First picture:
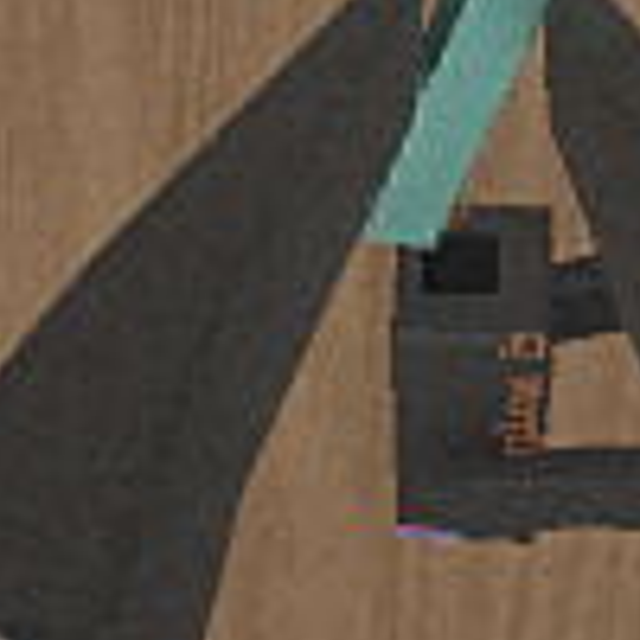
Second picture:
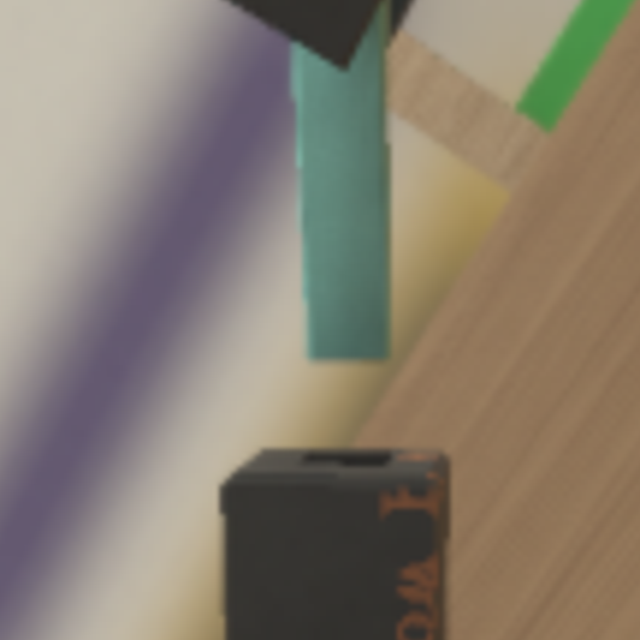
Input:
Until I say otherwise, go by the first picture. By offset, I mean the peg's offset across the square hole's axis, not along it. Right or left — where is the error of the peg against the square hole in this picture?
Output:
Left

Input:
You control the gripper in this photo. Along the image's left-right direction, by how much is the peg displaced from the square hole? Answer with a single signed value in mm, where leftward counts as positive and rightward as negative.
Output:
+7.7 mm

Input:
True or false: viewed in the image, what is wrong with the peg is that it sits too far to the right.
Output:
False

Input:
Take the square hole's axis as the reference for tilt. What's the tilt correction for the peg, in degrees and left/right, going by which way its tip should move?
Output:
16° right

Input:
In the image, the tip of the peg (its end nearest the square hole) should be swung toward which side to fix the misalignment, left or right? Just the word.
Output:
right
